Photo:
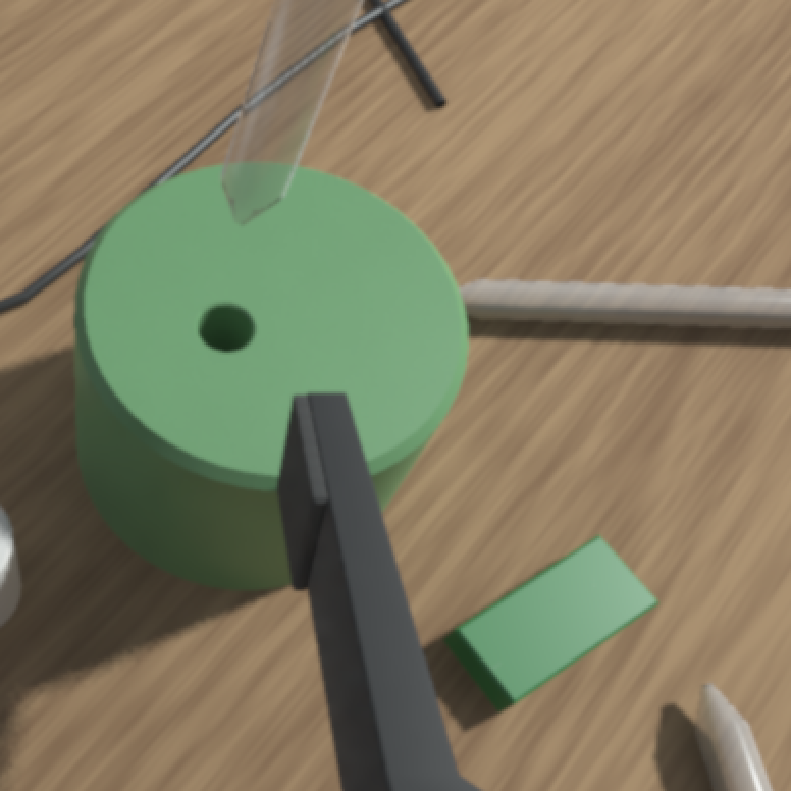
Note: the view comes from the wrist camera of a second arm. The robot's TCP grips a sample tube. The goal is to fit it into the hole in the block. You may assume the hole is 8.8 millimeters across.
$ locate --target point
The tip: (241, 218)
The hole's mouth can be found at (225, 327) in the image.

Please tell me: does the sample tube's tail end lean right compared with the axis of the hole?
yes
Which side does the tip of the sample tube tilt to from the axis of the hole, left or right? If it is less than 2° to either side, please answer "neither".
left
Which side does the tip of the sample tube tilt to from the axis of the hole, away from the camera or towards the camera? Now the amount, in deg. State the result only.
1° away
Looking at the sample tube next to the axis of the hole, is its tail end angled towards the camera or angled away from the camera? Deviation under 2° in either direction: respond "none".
none
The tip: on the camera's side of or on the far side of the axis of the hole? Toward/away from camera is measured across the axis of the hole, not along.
camera's side
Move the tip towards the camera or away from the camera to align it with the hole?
away
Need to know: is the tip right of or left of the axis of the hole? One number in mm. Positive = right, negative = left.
-1
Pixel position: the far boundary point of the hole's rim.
(230, 304)
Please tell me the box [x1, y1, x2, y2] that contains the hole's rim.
[197, 304, 253, 351]
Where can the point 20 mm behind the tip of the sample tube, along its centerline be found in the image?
(281, 104)
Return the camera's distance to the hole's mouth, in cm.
16.1 cm
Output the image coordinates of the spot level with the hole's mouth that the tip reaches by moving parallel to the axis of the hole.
(213, 354)
